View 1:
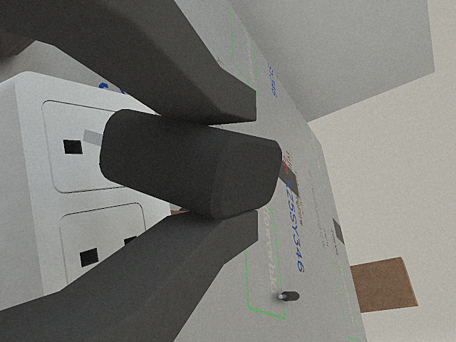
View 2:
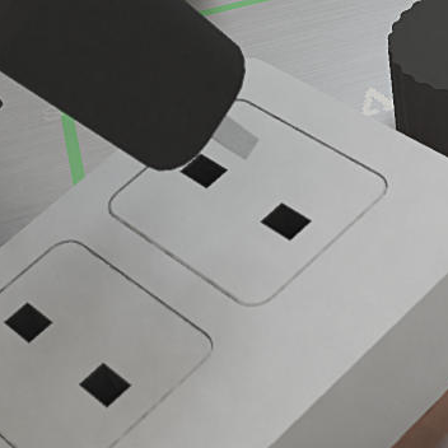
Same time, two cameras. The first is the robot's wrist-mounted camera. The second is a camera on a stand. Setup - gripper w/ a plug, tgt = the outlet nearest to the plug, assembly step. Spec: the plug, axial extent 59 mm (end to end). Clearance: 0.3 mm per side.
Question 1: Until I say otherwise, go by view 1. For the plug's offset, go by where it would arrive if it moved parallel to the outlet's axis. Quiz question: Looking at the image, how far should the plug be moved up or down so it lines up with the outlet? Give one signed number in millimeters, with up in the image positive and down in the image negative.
-1.7 mm
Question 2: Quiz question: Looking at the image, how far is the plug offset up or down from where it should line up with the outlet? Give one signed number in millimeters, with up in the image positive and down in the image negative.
+1.7 mm
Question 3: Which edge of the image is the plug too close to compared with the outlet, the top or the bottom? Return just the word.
top
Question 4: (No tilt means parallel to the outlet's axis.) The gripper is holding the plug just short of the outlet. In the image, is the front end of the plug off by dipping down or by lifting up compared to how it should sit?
up
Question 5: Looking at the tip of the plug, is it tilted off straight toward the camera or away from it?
Away
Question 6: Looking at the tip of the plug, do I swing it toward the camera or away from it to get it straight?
Toward
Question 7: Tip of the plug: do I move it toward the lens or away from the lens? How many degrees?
Toward the lens, 8°
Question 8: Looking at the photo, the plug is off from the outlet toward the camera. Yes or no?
Yes
